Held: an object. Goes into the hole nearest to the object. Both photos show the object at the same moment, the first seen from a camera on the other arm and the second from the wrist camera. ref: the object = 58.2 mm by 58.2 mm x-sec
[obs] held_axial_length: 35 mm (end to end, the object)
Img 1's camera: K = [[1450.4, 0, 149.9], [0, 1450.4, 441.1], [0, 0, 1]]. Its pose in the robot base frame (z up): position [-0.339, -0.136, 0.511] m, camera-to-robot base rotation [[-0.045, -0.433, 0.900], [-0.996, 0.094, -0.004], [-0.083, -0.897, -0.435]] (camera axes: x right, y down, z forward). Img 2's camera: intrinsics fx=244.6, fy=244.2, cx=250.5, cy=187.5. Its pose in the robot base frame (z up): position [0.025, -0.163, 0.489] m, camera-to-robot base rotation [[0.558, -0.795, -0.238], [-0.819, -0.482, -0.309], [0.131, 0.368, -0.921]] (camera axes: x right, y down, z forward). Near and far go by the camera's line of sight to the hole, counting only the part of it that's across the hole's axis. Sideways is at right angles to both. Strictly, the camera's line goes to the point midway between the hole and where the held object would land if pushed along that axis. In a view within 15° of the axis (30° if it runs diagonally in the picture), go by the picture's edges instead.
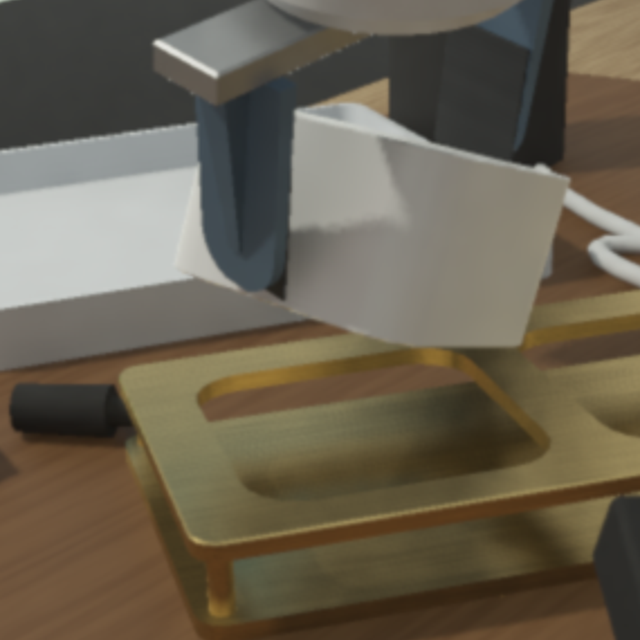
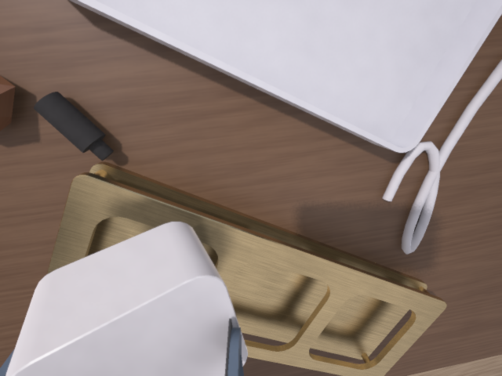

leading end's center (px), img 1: (348, 305)
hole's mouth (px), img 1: (363, 416)
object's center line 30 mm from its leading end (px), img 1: (387, 160)
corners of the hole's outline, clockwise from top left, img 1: (185, 382), (451, 341), (572, 457), (255, 509)
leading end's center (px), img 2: (143, 295)
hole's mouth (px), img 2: (147, 279)
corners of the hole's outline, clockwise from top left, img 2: (99, 209), (225, 250), (183, 332), (68, 308)
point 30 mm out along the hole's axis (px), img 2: (127, 331)
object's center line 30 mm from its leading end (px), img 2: (154, 359)
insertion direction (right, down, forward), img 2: [-0.13, -0.37, 0.92]
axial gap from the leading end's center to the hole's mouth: 20.4 mm
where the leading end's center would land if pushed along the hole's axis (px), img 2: (154, 264)
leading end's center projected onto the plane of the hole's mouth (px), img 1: (351, 396)

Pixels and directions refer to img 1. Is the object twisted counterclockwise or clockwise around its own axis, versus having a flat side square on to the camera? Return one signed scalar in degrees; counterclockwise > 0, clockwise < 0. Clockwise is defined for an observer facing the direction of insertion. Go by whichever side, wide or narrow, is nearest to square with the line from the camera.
-30.7

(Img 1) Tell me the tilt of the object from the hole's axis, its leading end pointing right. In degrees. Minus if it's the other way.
-16.2

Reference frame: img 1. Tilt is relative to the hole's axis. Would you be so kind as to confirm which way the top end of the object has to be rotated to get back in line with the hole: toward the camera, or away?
Toward

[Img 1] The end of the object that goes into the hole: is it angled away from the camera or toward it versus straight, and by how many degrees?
Toward the camera, 13.3°

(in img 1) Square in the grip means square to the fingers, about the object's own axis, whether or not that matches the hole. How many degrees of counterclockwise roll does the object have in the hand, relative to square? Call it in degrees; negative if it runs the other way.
10.2

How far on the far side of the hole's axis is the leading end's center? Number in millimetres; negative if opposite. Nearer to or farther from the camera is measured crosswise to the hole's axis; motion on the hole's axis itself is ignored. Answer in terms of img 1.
10.1

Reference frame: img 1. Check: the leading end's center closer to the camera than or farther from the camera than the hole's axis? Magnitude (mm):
farther, 10.1 mm

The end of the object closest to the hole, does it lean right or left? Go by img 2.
It leans left.

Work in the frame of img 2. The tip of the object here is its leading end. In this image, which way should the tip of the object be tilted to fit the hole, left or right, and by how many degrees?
Right, 19.7 degrees
